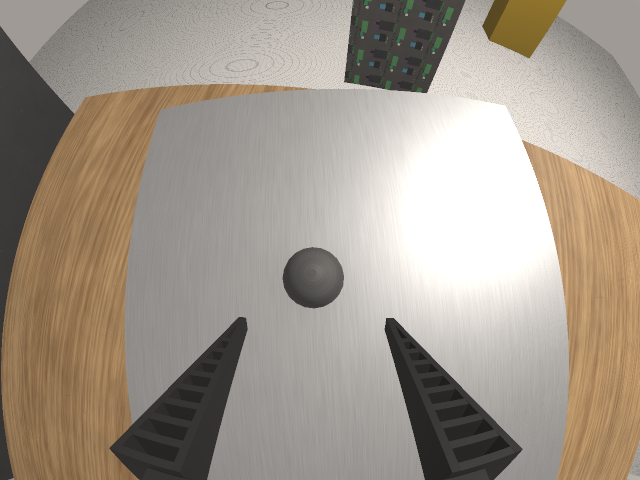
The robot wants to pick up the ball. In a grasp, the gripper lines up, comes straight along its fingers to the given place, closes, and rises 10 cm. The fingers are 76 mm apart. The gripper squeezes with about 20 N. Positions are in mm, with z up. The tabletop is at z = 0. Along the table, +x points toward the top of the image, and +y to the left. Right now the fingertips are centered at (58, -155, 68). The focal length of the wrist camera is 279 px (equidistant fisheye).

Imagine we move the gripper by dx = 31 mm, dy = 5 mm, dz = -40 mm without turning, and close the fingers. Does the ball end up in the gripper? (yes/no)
yes

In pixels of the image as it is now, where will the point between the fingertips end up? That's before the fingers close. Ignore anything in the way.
(309, 279)

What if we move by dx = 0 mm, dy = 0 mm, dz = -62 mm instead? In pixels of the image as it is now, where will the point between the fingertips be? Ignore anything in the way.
(316, 324)

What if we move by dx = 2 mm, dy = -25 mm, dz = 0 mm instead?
(362, 321)

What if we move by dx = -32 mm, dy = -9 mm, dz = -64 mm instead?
(327, 364)

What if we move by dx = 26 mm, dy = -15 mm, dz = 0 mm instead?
(344, 278)
